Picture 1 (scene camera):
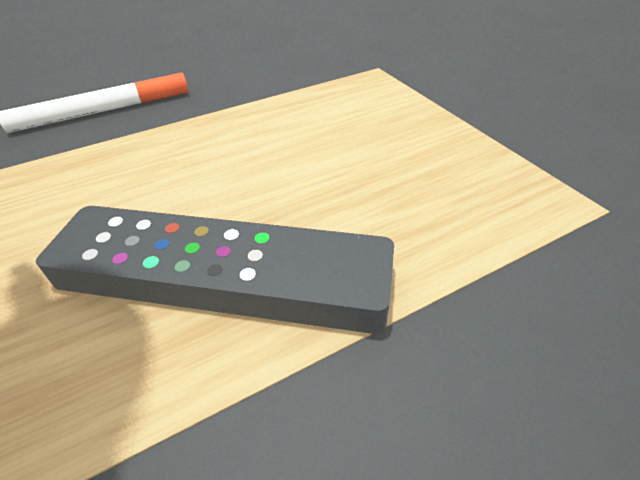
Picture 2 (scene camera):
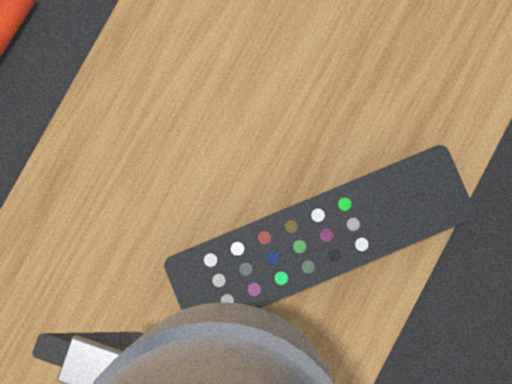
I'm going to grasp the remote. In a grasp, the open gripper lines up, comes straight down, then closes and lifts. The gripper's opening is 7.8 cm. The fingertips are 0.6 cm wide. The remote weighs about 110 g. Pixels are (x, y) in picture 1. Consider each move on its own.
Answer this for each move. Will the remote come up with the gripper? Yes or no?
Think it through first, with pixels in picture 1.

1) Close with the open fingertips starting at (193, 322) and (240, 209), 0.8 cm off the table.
Way in: clear.
The fingers overlap it by 1.1 cm from their tips.
Width at the pads: 4.4 cm
Once gripped, the pads press on it head-on.
Weight: about 110 g
Center of mass: (219, 263), 0.2 cm horizontally from the middle of where it's gripped
The pads can hold that.
Answer: Yes

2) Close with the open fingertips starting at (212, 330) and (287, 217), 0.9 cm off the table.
Way in: clear.
The fingers overlap it by 0.9 cm from their tips.
Width at the pads: 4.6 cm
Once gripped, the pads press on it about 10° from head-on.
Weight: about 110 g
Center of mass: (219, 263), 1.9 cm horizontally from the middle of where it's gripped
The pads can hold that.
Answer: Yes

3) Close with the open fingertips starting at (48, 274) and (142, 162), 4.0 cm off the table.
Way in: clear.
Between the pads: nothing. They close 2.2 cm short of it.
Answer: No

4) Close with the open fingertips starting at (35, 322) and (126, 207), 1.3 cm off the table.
Way in: clear.
The fingers overlap it by 0.5 cm from their tips.
Width at the pads: 4.5 cm
Once gripped, the pads press on it about 5° from head-on.
Weight: about 110 g
Center of mass: (219, 263), 6.5 cm horizontally from the middle of where it's gripped
The pads can hold that.
Answer: Yes

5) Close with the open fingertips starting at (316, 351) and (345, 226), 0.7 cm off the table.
Way in: clear.
The fingers overlap it by 1.1 cm from their tips.
Width at the pads: 4.4 cm
Once gripped, the pads press on it head-on.
Weight: about 110 g
Center of mass: (219, 263), 5.8 cm horizontally from the middle of where it's gripped
The pads can hold that.
Answer: Yes

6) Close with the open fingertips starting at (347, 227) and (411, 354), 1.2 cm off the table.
Way in: clear.
The fingers overlap it by 0.6 cm from their tips.
They meet a corner or a slope.
That's too steep for friction to hold.
Answer: No

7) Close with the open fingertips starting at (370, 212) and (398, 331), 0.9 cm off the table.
Way in: clear.
The fingers overlap it by 0.9 cm from their tips.
They meet a corner or a slope.
That's too steep for friction to hold.
Answer: No

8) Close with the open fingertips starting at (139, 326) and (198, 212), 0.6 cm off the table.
Way in: clear.
The fingers overlap it by 1.2 cm from their tips.
Width at the pads: 4.4 cm
Once gripped, the pads press on it head-on.
Weight: about 110 g
Center of mass: (219, 263), 2.6 cm horizontally from the middle of where it's gripped
The pads can hold that.
Answer: Yes
